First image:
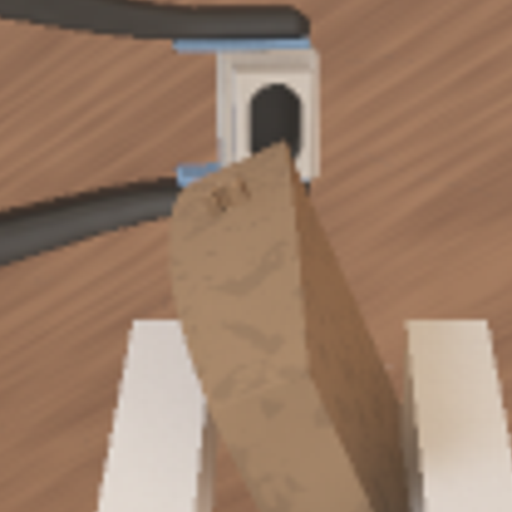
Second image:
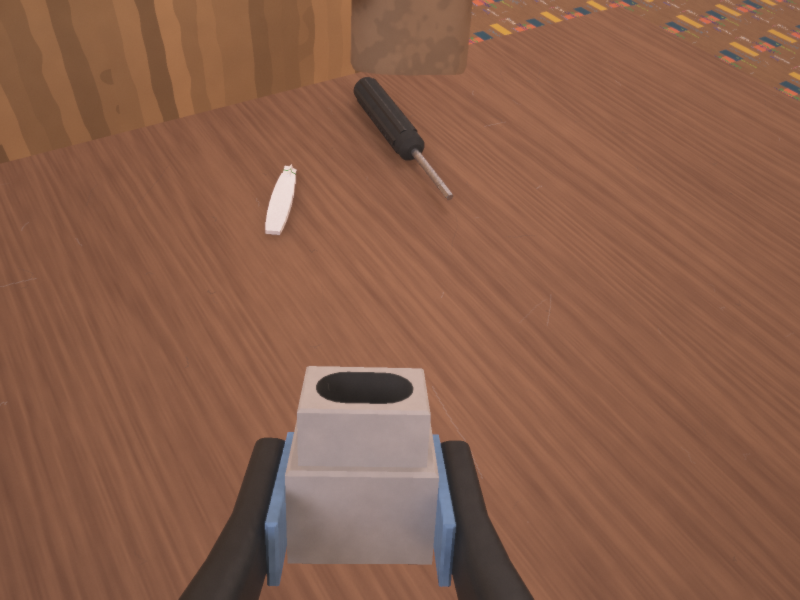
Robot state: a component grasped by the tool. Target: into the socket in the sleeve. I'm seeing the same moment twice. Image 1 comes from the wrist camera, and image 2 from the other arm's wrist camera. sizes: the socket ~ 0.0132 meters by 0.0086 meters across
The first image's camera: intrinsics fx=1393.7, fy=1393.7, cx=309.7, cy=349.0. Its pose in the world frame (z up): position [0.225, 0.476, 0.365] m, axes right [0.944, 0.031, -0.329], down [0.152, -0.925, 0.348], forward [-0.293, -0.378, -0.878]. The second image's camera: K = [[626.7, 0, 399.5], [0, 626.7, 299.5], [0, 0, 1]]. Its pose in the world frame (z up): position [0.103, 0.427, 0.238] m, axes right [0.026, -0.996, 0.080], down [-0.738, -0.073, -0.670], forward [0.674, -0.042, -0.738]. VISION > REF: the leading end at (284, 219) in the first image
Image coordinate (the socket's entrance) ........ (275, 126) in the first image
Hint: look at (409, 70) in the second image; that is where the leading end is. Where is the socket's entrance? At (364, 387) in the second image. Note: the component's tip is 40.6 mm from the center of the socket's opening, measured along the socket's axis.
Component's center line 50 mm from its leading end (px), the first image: (298, 358)
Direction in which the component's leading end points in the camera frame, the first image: [-0.04, -0.35, 0.94]
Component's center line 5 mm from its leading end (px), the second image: (411, 19)
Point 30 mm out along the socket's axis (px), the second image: (370, 163)
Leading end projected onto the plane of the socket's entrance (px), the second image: (393, 398)
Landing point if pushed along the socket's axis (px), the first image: (257, 152)
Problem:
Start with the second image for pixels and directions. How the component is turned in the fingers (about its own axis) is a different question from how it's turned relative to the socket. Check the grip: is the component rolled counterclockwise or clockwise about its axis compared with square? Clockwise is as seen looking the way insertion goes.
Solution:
Counterclockwise
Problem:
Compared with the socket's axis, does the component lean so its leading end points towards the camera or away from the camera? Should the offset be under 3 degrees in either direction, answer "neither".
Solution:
Away
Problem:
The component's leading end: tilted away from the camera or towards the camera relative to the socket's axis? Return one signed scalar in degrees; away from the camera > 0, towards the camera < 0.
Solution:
4
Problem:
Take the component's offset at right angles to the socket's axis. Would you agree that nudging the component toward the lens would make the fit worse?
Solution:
Yes
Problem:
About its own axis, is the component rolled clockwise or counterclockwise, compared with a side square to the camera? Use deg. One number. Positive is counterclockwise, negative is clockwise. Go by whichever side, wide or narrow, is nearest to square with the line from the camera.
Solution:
26
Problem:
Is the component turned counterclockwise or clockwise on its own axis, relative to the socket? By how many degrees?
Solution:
Counterclockwise, 23 degrees
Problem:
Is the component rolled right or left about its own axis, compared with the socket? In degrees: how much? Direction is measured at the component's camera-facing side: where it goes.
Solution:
Right, 23 degrees
